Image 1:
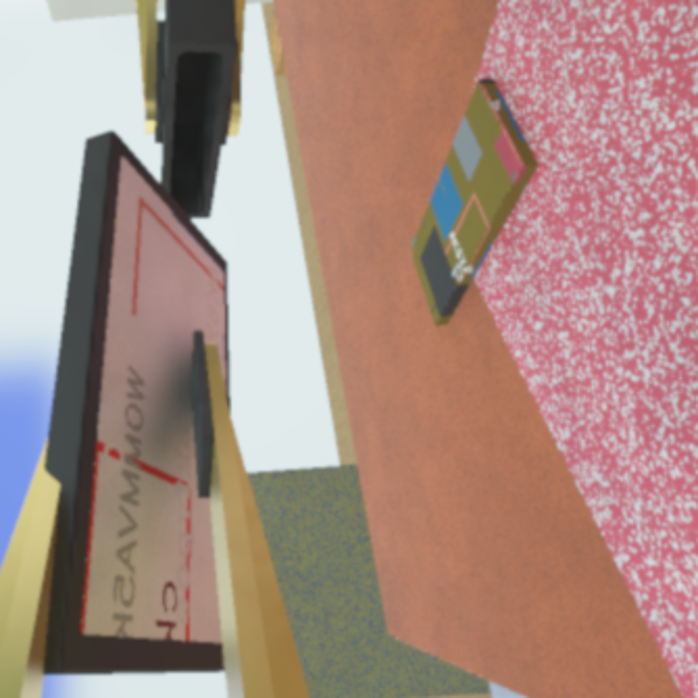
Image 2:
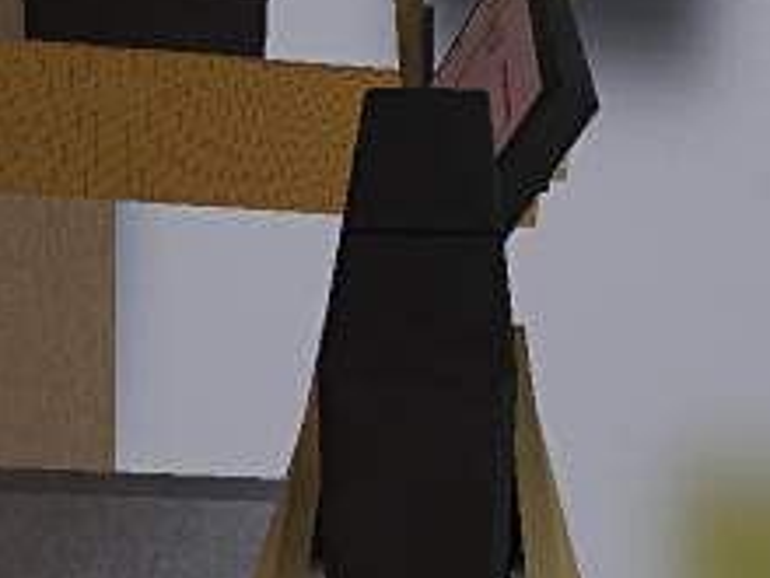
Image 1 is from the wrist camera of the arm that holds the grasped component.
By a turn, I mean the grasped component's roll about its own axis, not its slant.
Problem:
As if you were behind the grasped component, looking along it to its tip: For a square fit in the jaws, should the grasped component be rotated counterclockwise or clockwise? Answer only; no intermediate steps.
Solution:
clockwise

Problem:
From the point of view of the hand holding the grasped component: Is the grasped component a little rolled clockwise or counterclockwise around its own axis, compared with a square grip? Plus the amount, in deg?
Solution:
counterclockwise, 29 degrees

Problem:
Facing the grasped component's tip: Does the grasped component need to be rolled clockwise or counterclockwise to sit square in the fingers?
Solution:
counterclockwise

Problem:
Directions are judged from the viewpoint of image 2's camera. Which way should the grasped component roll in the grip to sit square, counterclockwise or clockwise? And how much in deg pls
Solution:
counterclockwise, 29 degrees
